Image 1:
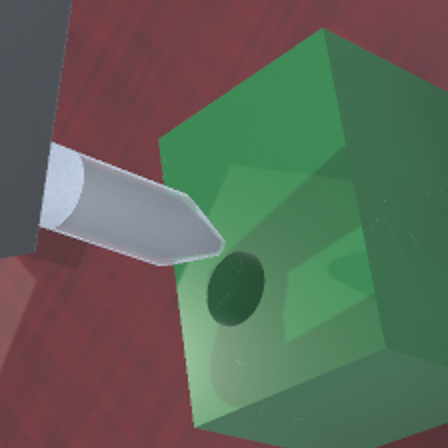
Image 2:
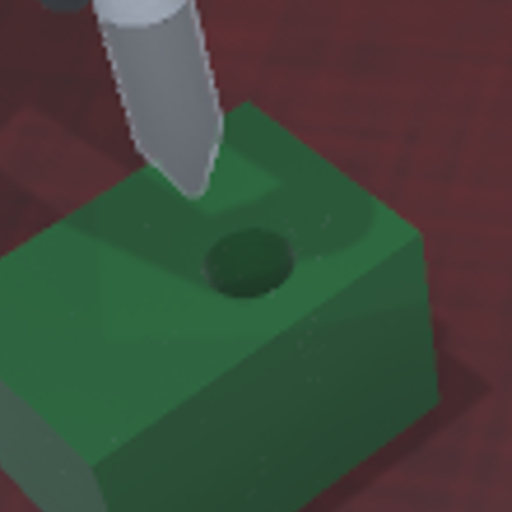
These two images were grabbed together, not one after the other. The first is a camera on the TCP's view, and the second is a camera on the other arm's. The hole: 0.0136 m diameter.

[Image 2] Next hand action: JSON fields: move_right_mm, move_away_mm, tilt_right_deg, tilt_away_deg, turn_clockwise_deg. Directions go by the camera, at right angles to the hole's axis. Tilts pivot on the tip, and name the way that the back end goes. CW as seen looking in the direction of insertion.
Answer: {"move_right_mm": 5.2, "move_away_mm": -5.3, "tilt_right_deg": 1, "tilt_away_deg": 0, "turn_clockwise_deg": 0}
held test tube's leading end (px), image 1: [218, 246]
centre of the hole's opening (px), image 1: [235, 288]
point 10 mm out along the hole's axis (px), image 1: [193, 275]
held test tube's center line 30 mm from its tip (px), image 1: [79, 196]
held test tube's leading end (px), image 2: [194, 190]
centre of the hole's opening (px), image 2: [249, 263]
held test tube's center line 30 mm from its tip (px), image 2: [149, 20]
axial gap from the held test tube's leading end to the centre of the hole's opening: 11.1 mm
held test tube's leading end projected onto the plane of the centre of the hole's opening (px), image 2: [208, 245]
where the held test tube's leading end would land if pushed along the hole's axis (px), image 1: [264, 262]
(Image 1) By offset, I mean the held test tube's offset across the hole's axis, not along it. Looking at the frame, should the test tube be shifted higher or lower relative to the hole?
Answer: Lower
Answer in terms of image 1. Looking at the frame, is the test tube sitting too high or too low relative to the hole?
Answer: Too high
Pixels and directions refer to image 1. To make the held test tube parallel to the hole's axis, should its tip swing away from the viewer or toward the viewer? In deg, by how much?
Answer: away, 0.4°
